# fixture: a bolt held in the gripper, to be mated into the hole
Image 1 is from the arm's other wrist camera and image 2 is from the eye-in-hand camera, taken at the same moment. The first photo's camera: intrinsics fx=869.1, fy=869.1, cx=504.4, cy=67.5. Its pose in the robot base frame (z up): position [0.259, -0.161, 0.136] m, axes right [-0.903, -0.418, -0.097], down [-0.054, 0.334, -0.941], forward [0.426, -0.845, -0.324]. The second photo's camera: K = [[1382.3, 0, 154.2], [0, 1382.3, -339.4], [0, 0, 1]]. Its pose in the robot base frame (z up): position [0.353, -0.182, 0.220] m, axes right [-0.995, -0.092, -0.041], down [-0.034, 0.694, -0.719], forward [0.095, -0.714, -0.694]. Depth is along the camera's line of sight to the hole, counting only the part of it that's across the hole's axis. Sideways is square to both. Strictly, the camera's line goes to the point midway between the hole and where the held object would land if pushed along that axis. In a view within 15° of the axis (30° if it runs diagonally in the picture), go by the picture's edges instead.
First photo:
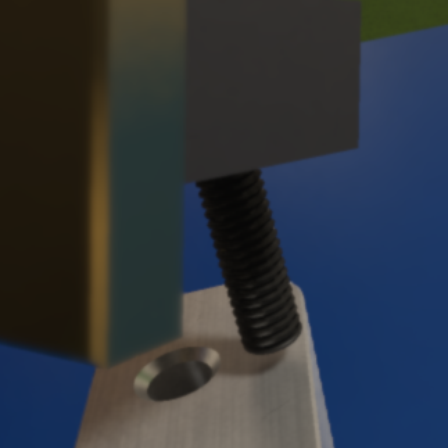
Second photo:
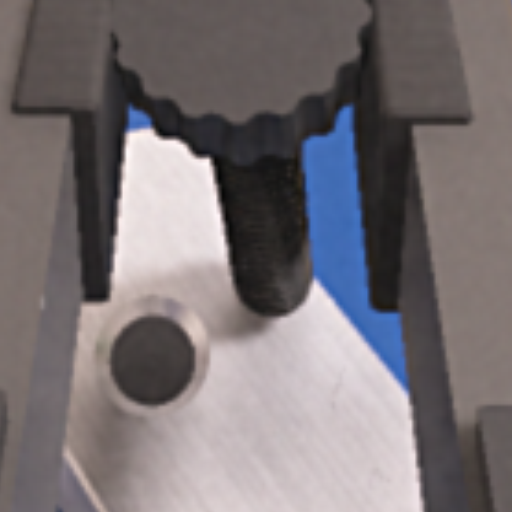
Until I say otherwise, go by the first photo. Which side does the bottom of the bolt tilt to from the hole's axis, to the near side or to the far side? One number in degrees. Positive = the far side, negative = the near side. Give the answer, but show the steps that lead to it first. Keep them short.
Bottom at (273, 337)
20 mm back along its center line: (243, 229)
If it were straight, that would be at (249, 230)
The difference has a component of 3.2 px to the far side
At about 2.85 px/mm, that's 3.2 / 2.85 = 1.1 mm
Its upper end leans asin(1.1 / 20) = 3° that way, so its bottom points to the near side
Answer: -3
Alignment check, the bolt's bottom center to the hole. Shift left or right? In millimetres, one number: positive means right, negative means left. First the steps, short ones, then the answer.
Bottom at (273, 337), hole at (177, 372)
Gap along the axis ≈ 3.9 mm
Pushed straight in, it lands at (277, 357)
Its miss has a component of 100.9 px right
Scale that way ≈ 6.54 px/mm
Offset = 100.9 / 6.54 = 15.4 mm
Answer: -15.4
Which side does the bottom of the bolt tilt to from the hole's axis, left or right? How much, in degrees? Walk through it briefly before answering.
Bottom at (273, 337)
20 mm back along its center line: (243, 229)
If it were straight, that would be at (249, 230)
The difference has a component of 5.9 px left
At about 6.71 px/mm, that's 5.9 / 6.71 = 0.9 mm
Its upper end leans asin(0.9 / 20) = 3° that way, so its bottom points right
Answer: Right, 3°
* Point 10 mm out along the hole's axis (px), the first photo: (164, 321)
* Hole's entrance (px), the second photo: (152, 354)
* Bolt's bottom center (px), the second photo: (272, 277)
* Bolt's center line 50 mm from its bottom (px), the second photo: (244, 57)
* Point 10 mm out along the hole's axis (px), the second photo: (148, 321)
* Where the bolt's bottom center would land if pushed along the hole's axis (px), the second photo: (272, 290)
